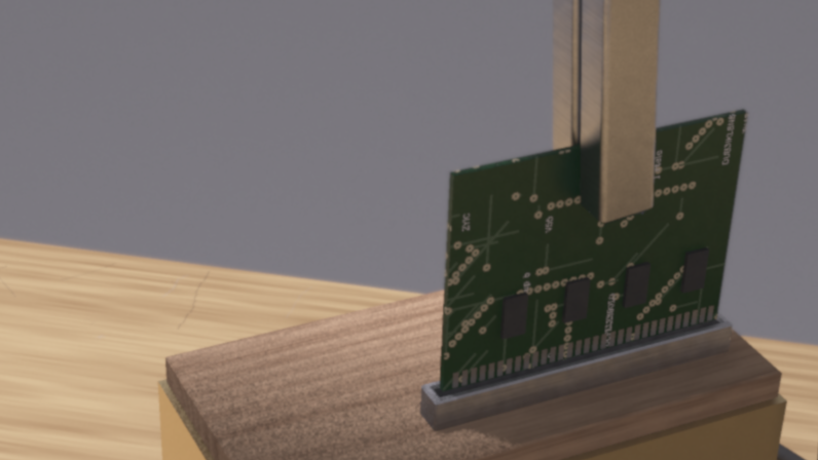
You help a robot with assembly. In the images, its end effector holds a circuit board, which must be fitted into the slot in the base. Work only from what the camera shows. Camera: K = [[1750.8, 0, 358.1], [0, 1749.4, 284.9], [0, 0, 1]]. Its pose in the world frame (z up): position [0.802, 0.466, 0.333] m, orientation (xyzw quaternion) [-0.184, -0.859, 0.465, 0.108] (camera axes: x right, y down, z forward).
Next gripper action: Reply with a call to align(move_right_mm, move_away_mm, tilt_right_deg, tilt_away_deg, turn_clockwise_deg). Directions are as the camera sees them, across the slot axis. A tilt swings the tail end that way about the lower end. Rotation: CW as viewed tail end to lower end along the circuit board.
align(-0.2, 0.0, 0, 0, 0)

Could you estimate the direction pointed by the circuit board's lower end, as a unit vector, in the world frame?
[0.00, 0.00, -1.00]

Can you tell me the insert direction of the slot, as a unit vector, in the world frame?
[0.00, 0.00, -1.00]
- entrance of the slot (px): (581, 353)
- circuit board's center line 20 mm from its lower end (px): (590, 270)
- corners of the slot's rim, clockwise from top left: (433, 387), (712, 313), (721, 321), (440, 395)
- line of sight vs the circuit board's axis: 55 deg
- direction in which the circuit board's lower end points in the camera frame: [-0.01, 0.84, 0.54]

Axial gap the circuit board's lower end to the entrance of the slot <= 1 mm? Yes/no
yes
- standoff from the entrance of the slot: 0.2 mm
